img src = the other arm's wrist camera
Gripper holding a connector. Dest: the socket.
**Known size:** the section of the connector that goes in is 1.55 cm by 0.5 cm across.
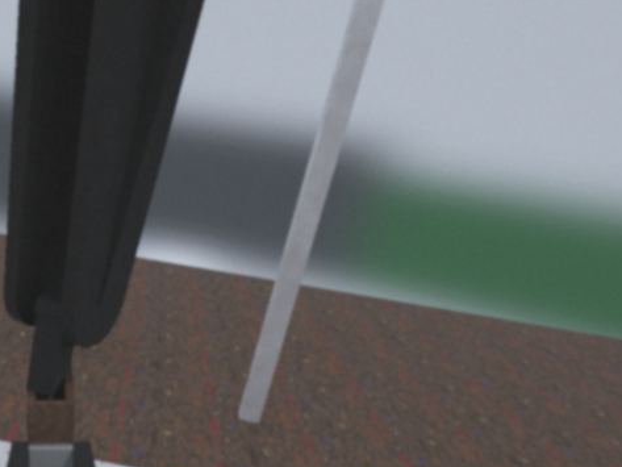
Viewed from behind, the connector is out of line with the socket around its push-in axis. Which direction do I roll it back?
Counterclockwise

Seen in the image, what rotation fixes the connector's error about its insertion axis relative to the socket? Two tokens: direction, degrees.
anticlockwise 14.4

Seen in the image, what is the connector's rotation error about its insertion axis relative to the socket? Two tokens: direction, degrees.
clockwise 14.4

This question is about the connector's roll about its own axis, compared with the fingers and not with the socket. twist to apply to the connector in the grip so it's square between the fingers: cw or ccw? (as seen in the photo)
cw

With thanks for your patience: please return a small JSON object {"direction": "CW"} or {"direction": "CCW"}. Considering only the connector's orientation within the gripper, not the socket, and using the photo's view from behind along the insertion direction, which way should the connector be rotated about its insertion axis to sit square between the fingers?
{"direction": "CW"}

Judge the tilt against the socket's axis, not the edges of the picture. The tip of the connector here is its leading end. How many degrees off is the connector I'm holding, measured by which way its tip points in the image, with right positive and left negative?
-8.2°

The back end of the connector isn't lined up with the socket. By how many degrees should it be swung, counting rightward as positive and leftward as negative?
-8.2°
